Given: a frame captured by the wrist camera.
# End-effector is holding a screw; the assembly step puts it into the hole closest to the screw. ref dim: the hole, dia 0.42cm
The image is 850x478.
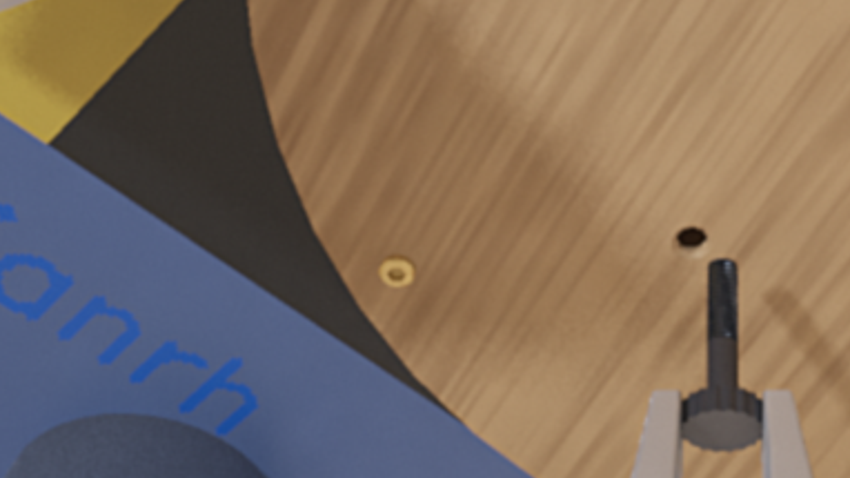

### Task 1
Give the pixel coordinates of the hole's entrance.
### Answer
[691, 242]
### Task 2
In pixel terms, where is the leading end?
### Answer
[722, 266]
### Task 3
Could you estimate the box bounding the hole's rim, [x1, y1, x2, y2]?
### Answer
[676, 229, 707, 255]
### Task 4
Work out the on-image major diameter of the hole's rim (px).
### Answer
32 px
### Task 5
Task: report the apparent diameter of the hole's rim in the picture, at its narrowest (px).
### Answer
26 px
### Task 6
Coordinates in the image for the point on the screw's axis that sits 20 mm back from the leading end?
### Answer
[722, 409]
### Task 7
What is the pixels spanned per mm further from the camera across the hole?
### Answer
6.1
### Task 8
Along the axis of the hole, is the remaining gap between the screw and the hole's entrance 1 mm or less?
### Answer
No
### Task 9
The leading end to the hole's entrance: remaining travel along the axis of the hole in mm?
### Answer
7.0 mm
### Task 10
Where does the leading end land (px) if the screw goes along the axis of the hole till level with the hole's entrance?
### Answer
[719, 233]
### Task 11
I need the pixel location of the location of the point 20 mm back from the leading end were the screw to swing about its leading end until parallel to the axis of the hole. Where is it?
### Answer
[732, 377]
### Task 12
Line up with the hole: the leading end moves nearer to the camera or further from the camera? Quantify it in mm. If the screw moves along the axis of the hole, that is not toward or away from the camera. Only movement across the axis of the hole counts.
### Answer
Further, 1.2 mm
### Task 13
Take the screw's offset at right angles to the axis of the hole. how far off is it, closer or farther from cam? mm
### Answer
closer, 1.2 mm
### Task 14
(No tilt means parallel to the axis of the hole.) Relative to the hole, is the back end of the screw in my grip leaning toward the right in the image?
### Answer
No
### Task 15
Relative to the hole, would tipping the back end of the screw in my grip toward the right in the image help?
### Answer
Yes
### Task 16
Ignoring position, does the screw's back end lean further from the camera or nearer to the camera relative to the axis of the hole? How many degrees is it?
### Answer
Further, 16°
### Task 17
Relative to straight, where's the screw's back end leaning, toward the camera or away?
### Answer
It's leaning away from the camera.
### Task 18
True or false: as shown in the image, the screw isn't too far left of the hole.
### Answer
True
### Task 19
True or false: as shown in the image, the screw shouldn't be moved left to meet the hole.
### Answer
False
